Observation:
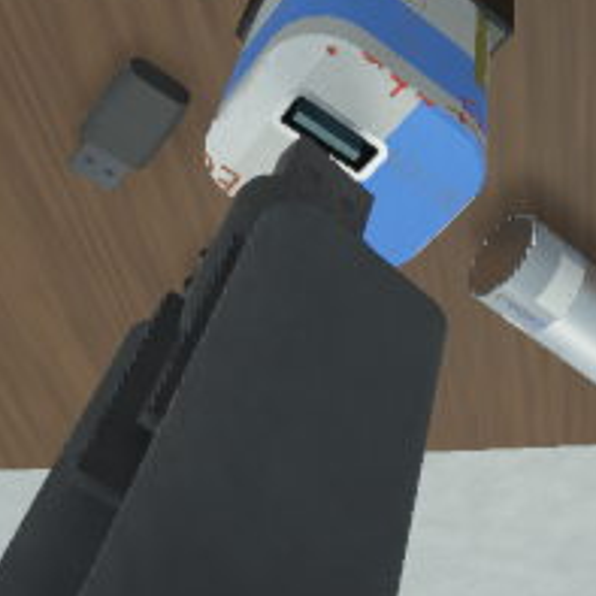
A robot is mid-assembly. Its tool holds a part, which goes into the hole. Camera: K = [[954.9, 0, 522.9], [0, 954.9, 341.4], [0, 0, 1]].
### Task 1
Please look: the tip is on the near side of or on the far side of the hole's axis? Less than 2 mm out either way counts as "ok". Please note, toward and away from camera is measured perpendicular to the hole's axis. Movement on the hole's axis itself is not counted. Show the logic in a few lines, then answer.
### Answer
Tip at (329, 174), hole at (330, 135)
Gap along the axis ≈ 8.0 mm
Pushed straight in, it lands at (337, 140)
Its miss has a component of 2.8 px to the far side
Scale that way ≈ 6.47 px/mm
Offset = 2.8 / 6.47 = 0.4 mm
Final answer: ok

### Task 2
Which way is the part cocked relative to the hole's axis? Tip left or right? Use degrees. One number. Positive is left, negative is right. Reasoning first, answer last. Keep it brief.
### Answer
Tip at (329, 174)
10 mm back along its center line: (311, 220)
If it were straight, that would be at (318, 223)
The difference has a component of 7.5 px left
At about 8.75 px/mm, that's 7.5 / 8.75 = 0.9 mm
Its back end leans asin(0.9 / 10) = 5° that way, so its tip points right
Final answer: -5

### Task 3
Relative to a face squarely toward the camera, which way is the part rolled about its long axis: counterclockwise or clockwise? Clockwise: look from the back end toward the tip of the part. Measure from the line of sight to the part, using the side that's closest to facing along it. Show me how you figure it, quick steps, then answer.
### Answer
Across its tip, its midline runs from (292, 142) to (365, 205)
Square to the camera, that would run from (283, 155) to (374, 193)
So it's rolled about 22° clockwise
Final answer: Clockwise

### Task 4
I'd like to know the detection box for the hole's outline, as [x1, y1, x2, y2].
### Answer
[277, 92, 381, 175]

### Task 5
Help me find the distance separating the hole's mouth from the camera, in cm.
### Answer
13.0 cm

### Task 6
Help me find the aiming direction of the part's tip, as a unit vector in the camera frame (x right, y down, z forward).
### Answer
[0.06, -0.67, 0.74]

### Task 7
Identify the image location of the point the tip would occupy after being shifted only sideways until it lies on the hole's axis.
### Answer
(321, 169)
